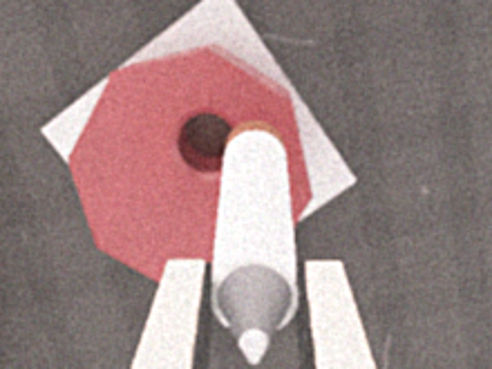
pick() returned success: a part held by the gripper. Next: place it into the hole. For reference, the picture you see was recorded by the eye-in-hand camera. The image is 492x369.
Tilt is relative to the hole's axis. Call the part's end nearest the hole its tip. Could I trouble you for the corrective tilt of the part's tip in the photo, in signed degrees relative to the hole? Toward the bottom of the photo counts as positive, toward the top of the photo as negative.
+8.6°
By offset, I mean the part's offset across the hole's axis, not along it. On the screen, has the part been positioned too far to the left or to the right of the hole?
It has been positioned too far to the right.
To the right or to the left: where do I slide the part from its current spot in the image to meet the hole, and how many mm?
To the left, 12.9 mm
